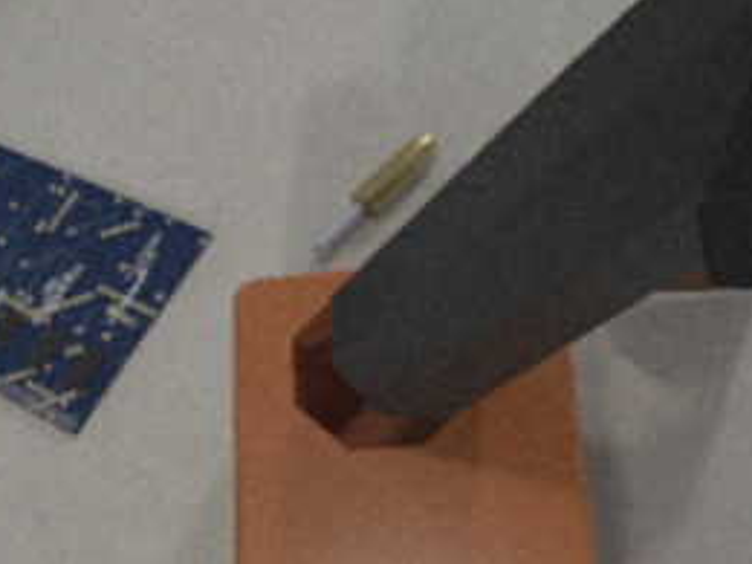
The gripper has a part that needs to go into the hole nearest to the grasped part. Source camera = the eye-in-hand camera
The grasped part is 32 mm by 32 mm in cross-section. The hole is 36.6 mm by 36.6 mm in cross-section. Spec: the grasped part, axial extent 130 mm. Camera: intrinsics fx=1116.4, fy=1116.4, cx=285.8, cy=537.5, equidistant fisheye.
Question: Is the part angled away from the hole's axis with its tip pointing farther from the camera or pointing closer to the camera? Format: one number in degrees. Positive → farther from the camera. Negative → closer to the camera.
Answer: +8
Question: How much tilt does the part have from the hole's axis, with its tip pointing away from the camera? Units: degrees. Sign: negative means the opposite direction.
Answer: +8
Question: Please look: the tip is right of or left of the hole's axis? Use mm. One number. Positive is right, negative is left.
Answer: +4.8
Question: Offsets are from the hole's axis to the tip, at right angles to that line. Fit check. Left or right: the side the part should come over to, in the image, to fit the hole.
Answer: Left
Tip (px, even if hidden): [404, 343]
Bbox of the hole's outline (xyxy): [292, 282, 475, 449]
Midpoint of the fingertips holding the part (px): [708, 110]
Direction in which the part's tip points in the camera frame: [-0.36, 0.21, 0.91]
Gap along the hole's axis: 8.0 mm
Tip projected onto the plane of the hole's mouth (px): [407, 361]
